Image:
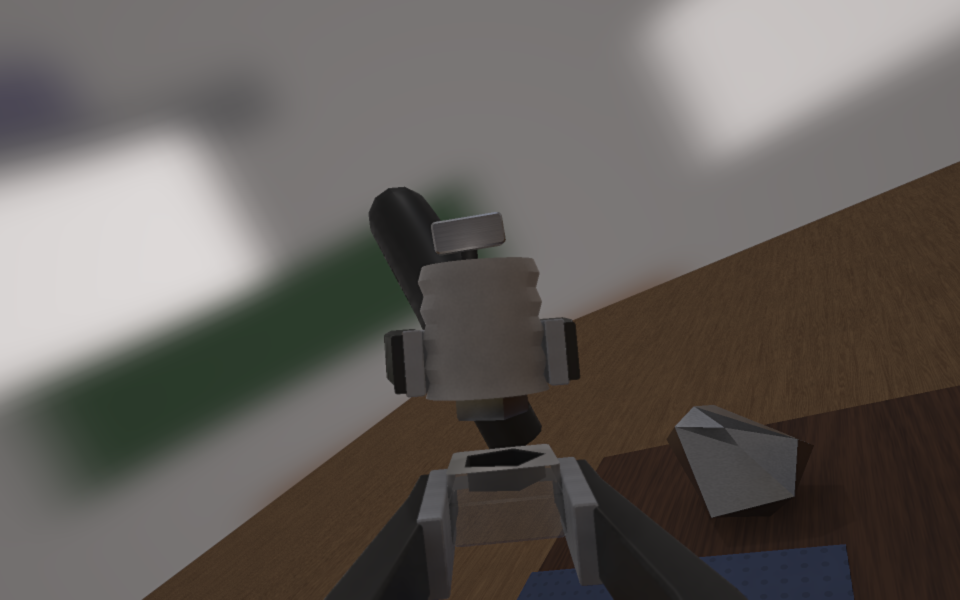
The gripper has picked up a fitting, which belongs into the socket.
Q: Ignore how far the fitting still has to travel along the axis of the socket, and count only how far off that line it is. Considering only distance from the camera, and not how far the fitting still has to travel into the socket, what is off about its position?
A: It is too far from the camera
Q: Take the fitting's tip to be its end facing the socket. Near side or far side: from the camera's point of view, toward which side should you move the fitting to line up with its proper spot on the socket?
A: Near side
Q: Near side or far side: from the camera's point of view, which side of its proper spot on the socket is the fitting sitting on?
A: Far side
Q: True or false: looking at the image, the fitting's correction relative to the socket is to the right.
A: True
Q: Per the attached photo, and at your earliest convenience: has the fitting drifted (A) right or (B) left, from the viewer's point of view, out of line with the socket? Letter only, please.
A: B
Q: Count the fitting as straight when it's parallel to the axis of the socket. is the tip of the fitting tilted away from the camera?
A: yes
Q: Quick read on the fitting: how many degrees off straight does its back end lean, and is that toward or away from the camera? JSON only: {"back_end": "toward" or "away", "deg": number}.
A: {"back_end": "toward", "deg": 2}
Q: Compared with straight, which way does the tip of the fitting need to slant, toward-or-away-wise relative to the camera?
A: Toward the camera
